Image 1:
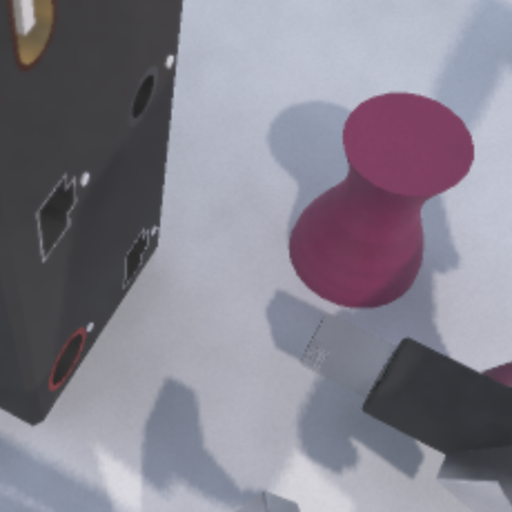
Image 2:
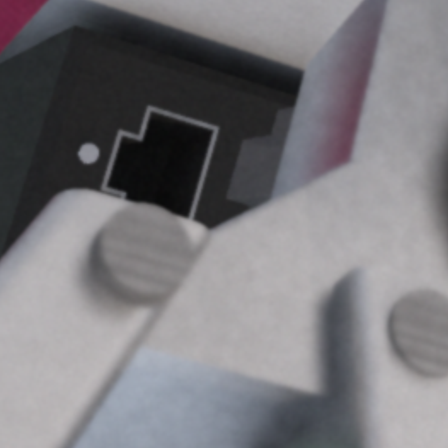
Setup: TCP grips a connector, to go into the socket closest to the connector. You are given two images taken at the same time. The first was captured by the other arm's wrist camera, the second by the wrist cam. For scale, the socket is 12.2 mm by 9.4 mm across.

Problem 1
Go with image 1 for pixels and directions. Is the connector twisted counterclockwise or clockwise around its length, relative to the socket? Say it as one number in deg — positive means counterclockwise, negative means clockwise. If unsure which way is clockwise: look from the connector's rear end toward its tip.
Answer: -1

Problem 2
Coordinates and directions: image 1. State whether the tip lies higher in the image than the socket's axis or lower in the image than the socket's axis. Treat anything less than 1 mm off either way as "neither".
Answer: Higher

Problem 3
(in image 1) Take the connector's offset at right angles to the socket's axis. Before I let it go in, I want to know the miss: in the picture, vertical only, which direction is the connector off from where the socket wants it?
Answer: Up

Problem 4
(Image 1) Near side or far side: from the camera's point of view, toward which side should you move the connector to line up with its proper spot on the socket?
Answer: Far side

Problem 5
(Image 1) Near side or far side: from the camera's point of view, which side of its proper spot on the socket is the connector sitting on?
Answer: Near side

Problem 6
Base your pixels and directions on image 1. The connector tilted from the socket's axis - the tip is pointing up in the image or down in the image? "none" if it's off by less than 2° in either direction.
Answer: none

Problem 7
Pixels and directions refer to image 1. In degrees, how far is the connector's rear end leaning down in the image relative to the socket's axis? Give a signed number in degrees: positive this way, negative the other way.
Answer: 1

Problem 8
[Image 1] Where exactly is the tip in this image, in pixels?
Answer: (312, 338)

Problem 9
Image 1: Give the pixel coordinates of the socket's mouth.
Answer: (133, 259)

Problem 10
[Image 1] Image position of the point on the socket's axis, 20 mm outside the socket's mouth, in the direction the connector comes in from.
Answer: (217, 300)

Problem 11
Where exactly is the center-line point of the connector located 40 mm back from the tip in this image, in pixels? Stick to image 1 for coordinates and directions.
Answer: (505, 436)

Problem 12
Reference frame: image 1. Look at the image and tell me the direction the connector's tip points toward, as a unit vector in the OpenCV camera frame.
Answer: [-0.85, -0.47, 0.22]

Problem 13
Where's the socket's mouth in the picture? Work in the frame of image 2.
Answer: (166, 176)

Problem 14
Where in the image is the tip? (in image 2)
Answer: (293, 188)

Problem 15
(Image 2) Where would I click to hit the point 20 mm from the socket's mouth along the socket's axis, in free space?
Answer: (226, 166)

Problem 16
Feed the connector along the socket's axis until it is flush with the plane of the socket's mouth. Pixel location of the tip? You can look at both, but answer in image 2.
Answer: (157, 203)

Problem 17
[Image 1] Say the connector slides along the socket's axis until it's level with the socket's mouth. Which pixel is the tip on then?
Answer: (134, 251)
